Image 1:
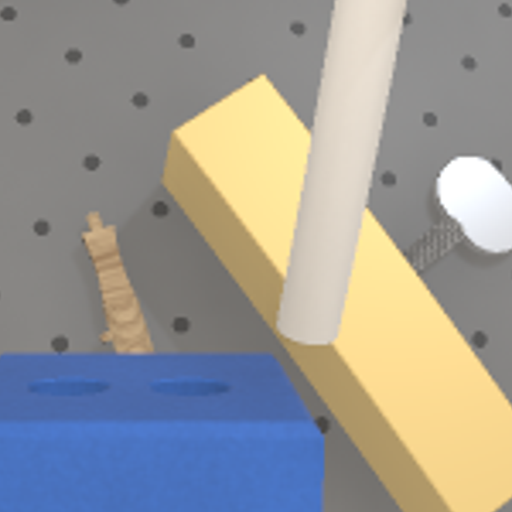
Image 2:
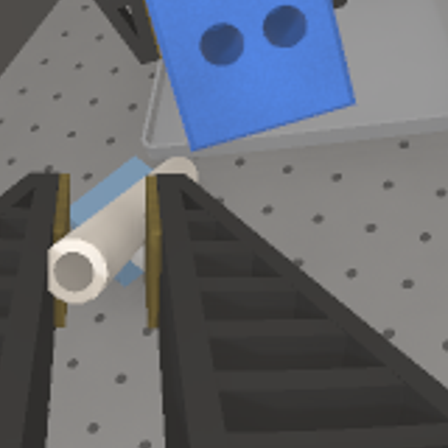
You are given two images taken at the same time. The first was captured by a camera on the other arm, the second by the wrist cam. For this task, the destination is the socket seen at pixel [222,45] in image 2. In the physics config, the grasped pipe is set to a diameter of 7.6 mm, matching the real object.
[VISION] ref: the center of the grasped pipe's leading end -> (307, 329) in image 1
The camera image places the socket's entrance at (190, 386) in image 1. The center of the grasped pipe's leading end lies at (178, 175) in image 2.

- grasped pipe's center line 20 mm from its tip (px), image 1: (337, 177)
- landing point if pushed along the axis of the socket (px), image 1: (306, 348)
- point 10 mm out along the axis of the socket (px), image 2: (228, 61)
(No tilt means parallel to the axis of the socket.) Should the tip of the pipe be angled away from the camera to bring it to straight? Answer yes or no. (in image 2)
no
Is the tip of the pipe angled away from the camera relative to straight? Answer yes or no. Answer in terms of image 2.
yes
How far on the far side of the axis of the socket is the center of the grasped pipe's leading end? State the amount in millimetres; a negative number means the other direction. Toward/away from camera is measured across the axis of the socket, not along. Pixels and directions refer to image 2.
+23.2
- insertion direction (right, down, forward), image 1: [0.00, 0.97, 0.25]
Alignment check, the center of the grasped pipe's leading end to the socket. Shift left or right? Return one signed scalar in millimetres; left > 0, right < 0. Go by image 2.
-14.1
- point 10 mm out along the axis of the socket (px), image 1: (190, 290)
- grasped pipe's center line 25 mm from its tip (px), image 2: (158, 194)
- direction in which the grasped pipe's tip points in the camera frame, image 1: [-0.11, 0.83, 0.55]
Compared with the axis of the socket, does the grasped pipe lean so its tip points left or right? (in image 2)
right
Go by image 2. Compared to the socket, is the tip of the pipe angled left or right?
Right.
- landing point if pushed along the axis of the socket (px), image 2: (177, 170)
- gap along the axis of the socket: 2.3 mm
